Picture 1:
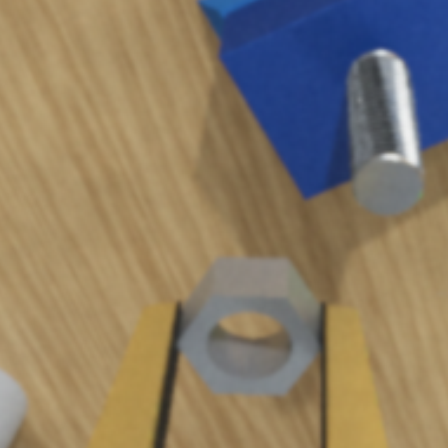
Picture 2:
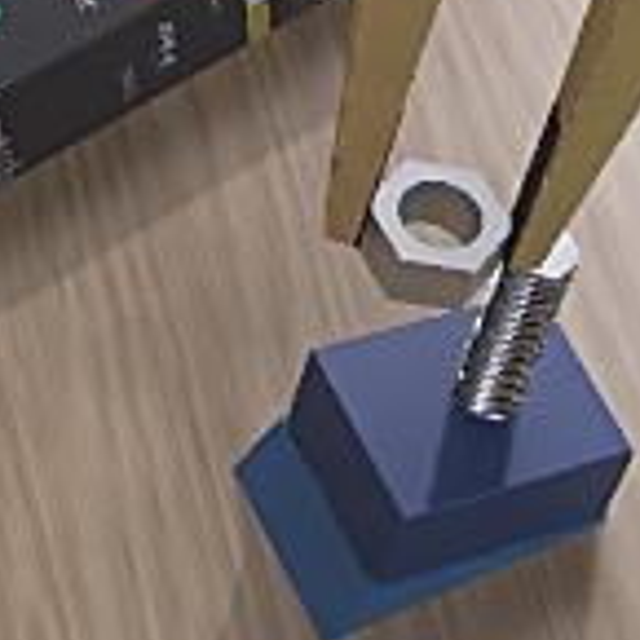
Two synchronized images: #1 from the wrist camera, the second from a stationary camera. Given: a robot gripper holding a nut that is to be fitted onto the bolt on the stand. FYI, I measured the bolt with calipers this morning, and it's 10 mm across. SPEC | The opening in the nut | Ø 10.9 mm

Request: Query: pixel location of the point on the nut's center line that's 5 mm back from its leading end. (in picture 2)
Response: [434, 232]
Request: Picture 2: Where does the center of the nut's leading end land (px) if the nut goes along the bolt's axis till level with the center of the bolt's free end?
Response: [408, 304]
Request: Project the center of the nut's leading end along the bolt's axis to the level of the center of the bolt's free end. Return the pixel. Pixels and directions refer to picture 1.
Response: [256, 262]
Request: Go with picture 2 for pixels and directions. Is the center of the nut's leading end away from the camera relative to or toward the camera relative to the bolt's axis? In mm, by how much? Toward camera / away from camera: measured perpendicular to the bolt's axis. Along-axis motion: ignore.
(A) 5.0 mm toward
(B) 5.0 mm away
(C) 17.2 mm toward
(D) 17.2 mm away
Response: C
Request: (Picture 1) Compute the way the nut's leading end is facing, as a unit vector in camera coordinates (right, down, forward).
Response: [-0.01, -0.52, 0.85]
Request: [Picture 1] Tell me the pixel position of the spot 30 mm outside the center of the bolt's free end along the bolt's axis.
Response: [400, 326]
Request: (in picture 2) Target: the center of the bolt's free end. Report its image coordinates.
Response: [544, 248]
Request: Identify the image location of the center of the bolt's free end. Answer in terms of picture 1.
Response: [388, 187]
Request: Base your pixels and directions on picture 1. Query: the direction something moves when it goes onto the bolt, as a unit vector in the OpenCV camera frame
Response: [-0.01, -0.52, 0.85]
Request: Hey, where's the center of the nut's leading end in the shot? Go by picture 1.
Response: [252, 305]
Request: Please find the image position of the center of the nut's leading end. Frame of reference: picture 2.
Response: [425, 257]
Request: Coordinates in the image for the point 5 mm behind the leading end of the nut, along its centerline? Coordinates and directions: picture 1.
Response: [250, 329]
